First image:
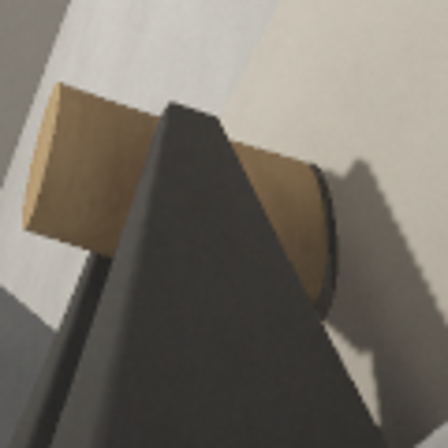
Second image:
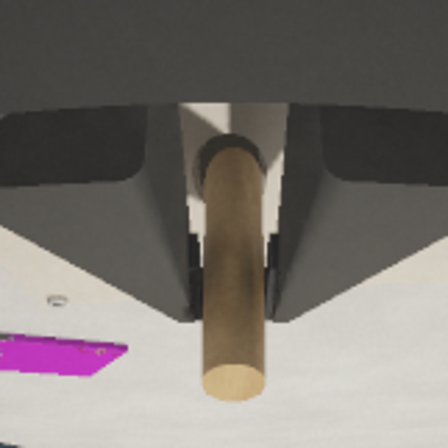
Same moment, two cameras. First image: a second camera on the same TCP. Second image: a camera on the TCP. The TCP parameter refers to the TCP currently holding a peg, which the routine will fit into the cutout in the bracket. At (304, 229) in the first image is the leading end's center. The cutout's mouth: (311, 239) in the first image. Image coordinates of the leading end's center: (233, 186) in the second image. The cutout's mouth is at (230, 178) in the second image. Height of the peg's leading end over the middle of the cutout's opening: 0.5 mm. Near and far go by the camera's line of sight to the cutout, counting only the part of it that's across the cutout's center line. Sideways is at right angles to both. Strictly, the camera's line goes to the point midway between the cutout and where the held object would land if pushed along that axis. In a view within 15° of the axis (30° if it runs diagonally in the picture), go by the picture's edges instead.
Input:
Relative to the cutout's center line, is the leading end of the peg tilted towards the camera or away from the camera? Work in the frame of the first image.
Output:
away
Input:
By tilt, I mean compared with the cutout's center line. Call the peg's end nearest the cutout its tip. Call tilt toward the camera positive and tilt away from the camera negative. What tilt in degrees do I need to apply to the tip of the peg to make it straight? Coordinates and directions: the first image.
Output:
+3.0°
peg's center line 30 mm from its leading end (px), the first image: (82, 164)
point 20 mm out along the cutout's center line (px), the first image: (161, 203)
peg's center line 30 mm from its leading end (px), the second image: (233, 353)
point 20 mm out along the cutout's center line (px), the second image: (236, 286)
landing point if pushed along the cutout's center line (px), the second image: (233, 184)
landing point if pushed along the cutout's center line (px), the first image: (307, 230)
